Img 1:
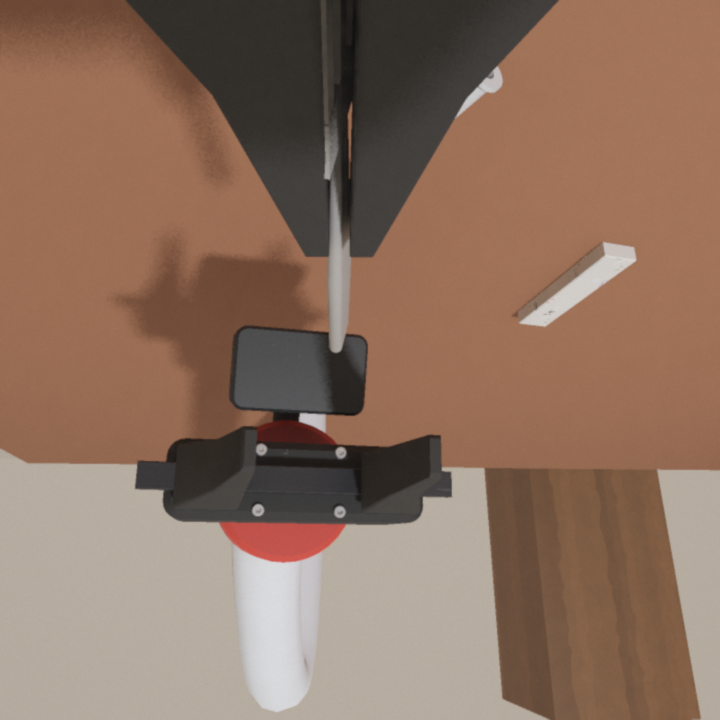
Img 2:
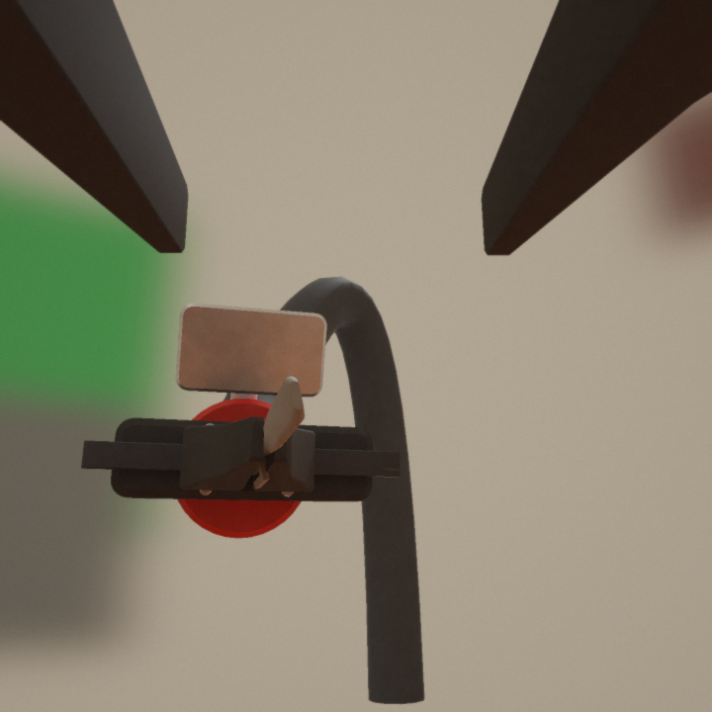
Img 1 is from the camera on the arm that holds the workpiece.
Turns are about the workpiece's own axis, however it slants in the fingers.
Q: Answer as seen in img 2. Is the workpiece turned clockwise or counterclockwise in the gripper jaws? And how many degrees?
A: 13 degrees counterclockwise
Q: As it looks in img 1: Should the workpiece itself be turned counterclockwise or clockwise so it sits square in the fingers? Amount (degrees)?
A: 13 degrees counterclockwise
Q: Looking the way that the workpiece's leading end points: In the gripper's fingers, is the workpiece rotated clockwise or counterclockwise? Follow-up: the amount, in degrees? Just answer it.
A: 13 degrees clockwise
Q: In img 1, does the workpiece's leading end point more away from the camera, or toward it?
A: Away
